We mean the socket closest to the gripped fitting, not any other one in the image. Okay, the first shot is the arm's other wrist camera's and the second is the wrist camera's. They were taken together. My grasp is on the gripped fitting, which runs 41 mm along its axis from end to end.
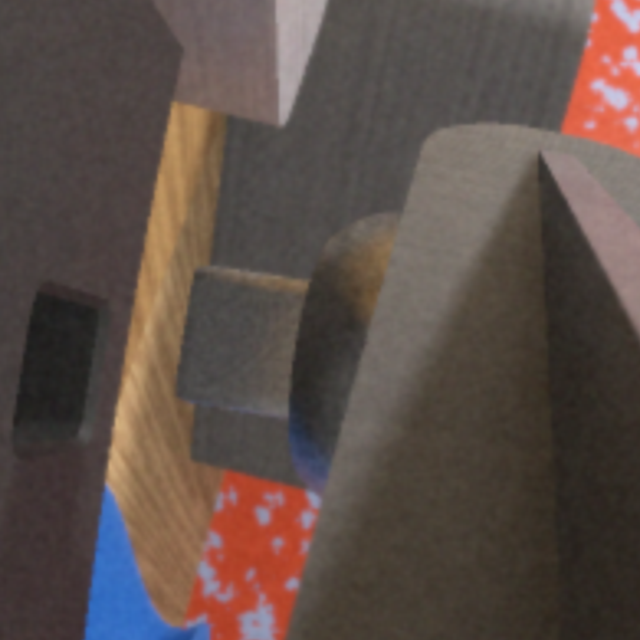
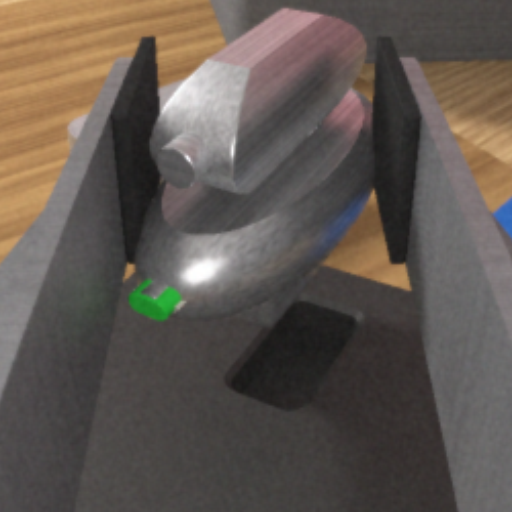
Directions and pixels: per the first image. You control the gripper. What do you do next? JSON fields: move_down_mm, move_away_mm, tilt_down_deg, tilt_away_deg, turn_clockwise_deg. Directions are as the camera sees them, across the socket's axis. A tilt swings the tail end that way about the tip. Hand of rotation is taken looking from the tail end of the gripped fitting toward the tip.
{"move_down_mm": 5.0, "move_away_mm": -1.7, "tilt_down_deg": 0, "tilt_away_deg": 1, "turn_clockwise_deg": 0}
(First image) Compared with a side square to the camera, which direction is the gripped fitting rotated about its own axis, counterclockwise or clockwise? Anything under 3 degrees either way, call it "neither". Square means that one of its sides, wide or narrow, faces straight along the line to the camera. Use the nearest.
neither
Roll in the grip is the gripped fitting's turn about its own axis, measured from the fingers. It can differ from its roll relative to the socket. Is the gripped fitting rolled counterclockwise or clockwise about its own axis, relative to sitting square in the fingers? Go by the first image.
Clockwise
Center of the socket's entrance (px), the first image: [66, 372]
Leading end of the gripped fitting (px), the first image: [208, 339]
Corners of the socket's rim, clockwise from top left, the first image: [38, 289], [110, 311], [89, 439], [12, 448]
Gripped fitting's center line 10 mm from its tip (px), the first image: [317, 356]
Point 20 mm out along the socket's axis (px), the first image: [284, 409]
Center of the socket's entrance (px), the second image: [297, 347]
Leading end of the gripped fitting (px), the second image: [274, 277]
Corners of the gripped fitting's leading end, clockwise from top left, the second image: [278, 231], [335, 248], [270, 330], [209, 307]
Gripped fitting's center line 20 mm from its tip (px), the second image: [272, 170]
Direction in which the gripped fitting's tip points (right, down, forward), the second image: [0.03, 0.88, 0.48]
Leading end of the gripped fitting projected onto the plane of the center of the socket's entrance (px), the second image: [275, 332]
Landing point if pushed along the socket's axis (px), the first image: [80, 317]
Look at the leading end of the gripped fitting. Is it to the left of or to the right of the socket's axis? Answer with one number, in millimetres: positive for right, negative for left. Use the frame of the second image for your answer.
-3.7
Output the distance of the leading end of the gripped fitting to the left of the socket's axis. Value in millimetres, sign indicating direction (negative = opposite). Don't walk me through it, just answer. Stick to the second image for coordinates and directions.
3.7
